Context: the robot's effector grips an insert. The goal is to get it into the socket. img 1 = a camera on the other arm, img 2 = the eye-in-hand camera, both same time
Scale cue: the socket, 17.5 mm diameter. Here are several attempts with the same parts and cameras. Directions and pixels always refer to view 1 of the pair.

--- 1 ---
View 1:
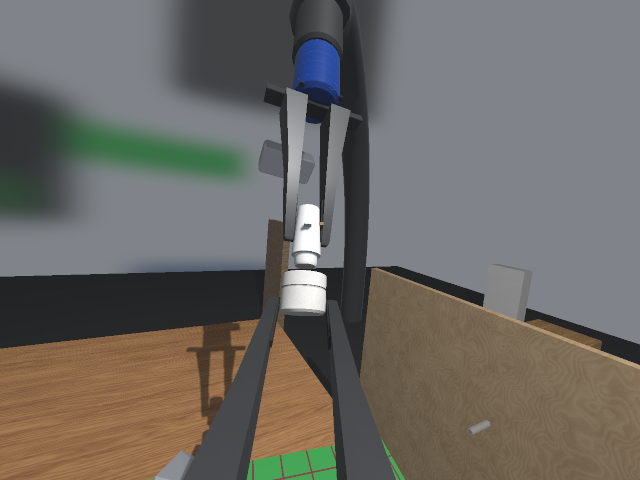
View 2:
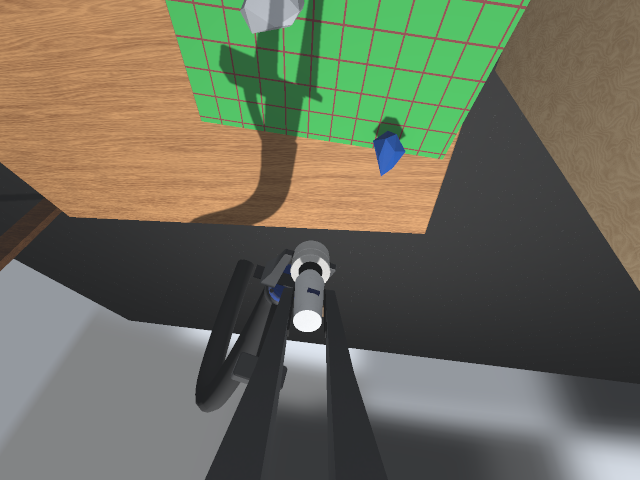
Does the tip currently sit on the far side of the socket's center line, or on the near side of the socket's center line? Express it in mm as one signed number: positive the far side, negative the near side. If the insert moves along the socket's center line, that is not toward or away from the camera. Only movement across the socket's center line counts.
-0.4
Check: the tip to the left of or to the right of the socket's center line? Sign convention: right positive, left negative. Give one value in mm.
0.1
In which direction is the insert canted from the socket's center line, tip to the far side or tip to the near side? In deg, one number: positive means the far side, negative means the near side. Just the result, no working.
0
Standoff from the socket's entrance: 6.3 mm

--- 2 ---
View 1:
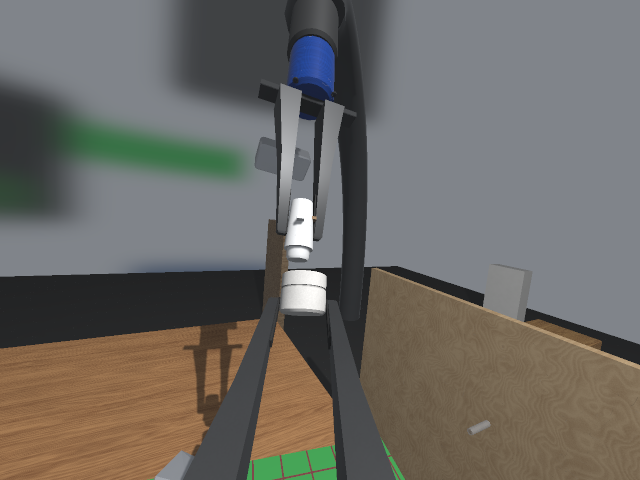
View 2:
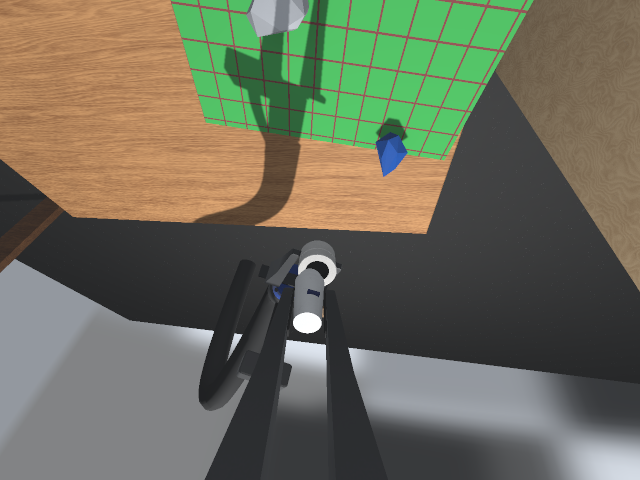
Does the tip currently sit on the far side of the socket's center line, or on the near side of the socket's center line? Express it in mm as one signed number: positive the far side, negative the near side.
0.8
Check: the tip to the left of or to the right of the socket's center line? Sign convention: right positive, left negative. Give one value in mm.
-5.5
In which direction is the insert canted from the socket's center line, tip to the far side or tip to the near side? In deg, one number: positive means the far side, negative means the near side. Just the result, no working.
3
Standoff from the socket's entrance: 10.6 mm
